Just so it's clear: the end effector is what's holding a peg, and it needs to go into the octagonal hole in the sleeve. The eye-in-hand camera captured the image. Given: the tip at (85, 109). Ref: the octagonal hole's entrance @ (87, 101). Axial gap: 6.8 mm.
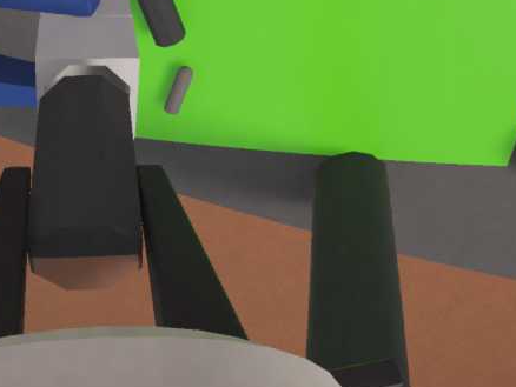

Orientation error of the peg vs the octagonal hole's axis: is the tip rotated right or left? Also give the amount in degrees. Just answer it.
Right, 1°
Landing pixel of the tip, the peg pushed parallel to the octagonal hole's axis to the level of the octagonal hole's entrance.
(84, 93)
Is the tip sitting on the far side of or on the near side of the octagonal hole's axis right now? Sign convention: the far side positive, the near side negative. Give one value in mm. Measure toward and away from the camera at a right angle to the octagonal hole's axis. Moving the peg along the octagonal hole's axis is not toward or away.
-2
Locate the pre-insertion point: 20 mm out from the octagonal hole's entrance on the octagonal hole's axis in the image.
(88, 149)
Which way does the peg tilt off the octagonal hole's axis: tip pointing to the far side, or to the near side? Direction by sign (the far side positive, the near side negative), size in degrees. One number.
-2
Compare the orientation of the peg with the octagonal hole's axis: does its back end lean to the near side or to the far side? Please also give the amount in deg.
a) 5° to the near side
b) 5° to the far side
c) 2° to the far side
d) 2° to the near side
c
